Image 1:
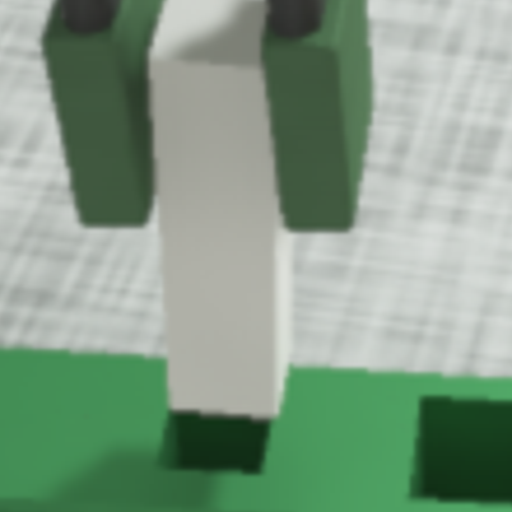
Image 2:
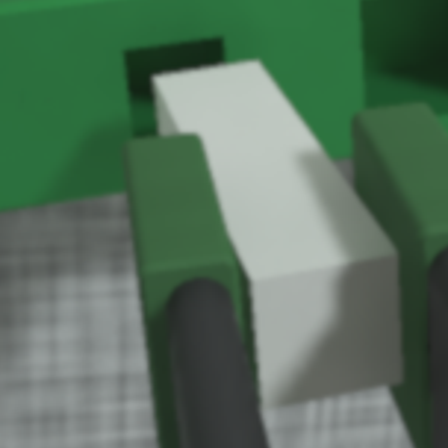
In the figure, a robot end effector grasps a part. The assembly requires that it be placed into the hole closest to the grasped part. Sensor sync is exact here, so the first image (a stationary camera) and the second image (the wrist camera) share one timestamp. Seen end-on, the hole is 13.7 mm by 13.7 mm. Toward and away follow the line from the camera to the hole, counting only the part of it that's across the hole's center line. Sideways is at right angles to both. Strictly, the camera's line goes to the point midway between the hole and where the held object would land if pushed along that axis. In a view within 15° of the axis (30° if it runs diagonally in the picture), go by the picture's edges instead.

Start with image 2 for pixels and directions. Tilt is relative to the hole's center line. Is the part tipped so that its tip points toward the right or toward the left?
Its tip points toward the left.
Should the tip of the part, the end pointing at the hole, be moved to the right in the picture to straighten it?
Yes
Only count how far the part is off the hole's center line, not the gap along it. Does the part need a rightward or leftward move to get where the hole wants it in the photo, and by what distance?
Leftward, 3 mm
